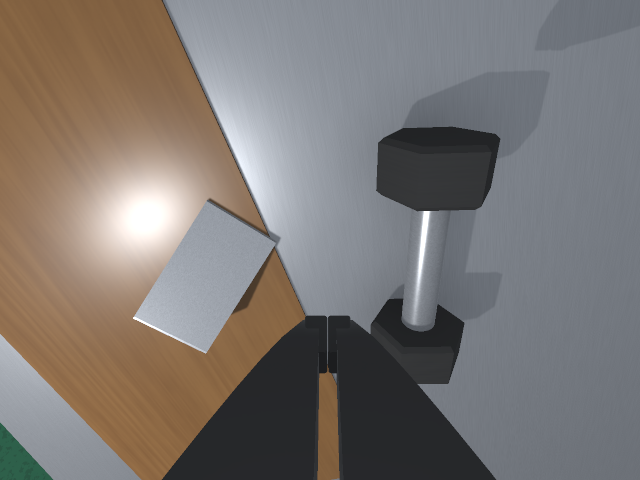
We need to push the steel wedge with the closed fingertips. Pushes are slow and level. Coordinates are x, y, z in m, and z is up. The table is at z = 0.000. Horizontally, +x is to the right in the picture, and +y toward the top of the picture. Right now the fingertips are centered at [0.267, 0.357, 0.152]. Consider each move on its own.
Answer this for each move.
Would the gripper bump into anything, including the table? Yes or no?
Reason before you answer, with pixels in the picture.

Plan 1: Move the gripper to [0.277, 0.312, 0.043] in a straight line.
Path of the gripper's tip: [327, 326] to [341, 268]
Height above the table: 0.152 m to 0.043 m
Nothing is in the way.
Answer: No

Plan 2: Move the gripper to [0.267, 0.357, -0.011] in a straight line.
Path of the gripper's tip: [327, 326] to [326, 177]
Height above the table: 0.152 m to -0.011 m
After 0.152 m, a finger hits the table at [318, 175].
Answer: Yes
